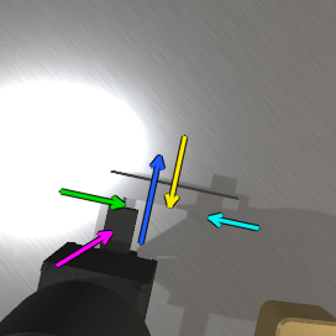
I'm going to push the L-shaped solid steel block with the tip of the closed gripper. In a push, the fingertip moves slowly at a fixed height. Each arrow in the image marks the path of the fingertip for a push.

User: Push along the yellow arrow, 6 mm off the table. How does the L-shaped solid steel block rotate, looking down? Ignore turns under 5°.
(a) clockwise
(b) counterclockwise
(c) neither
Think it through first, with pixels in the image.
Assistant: The push goes from [184, 137] to [169, 206].
In the image, it goes mostly down.
The center of mass is at [148, 208].
The push's line passes right of the center of mass.
Pushing down, right of the center of mass, turns it clockwise.
Answer: a
